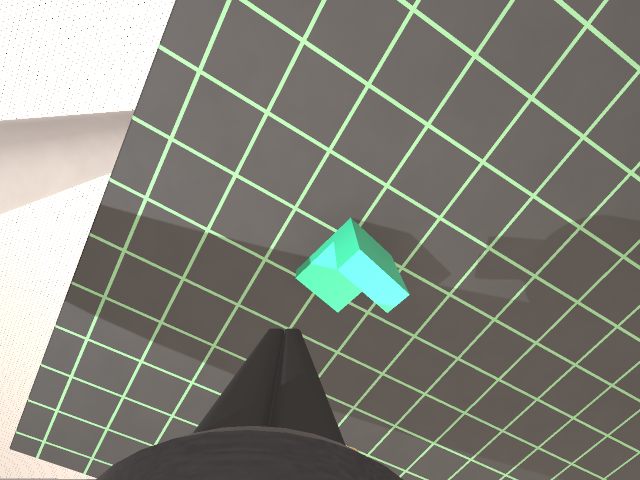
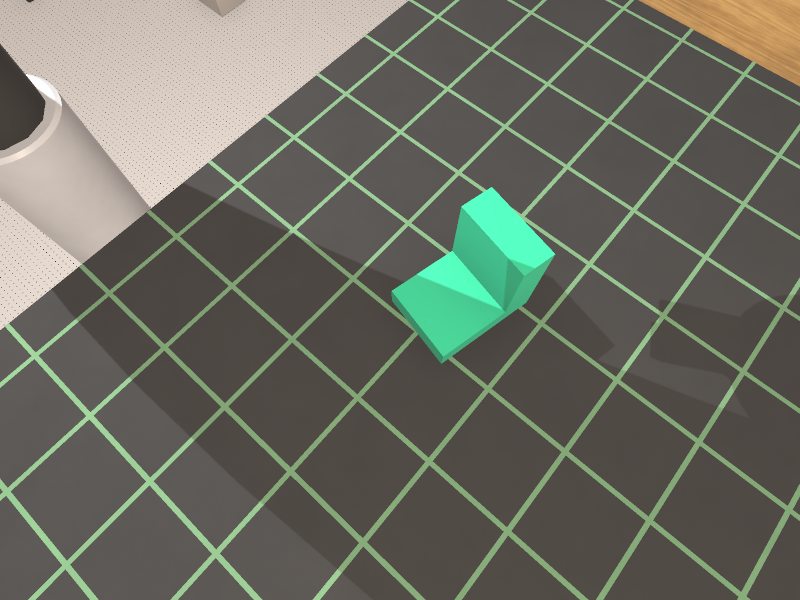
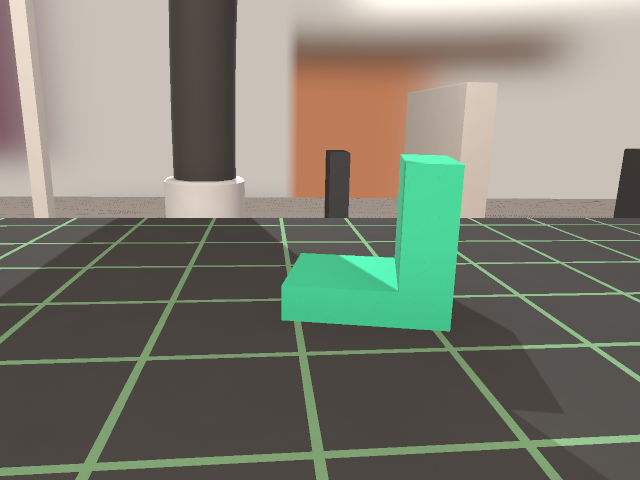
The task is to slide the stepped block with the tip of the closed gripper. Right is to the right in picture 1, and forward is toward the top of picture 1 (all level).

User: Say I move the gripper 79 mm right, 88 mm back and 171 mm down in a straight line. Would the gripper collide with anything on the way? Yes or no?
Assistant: Yes
